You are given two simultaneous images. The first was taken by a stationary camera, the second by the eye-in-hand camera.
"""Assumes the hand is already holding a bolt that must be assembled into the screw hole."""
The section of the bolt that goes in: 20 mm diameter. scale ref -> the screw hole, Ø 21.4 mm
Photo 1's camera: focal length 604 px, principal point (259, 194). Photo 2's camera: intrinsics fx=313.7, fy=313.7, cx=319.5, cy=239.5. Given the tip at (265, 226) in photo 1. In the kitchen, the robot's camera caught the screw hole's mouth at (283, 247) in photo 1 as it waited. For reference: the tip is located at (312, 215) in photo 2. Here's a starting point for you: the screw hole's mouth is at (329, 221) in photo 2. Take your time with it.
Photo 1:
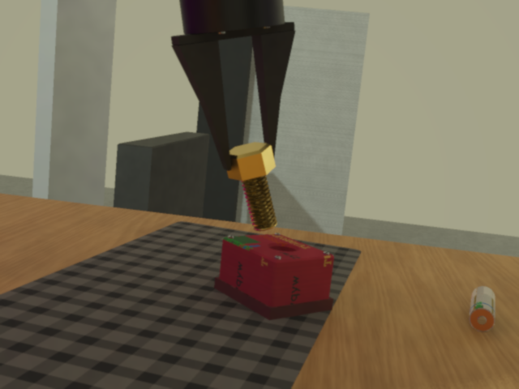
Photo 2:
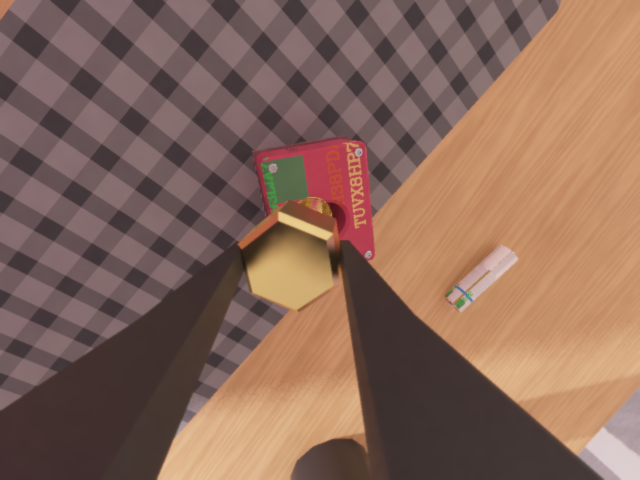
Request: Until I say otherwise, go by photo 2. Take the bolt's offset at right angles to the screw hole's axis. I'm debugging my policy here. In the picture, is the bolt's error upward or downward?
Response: Upward

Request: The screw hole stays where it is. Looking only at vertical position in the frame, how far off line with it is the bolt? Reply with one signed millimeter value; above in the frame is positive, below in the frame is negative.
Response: +8.6 mm

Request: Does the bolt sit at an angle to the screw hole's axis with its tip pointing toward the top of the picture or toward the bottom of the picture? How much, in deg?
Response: 0°

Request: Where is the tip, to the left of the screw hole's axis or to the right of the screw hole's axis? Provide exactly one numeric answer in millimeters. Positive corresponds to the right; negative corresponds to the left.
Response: -13.0

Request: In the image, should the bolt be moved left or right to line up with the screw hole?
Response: Right
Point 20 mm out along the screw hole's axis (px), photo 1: (286, 221)
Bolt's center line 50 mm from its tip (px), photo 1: (250, 164)
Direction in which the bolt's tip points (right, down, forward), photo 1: [0.22, 0.92, 0.32]
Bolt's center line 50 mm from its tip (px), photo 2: (295, 252)
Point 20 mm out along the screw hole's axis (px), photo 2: (340, 232)
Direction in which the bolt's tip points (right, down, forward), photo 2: [0.11, -0.34, 0.93]
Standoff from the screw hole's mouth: 14.7 mm
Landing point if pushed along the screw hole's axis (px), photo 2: (306, 208)
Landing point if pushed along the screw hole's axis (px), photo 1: (263, 244)
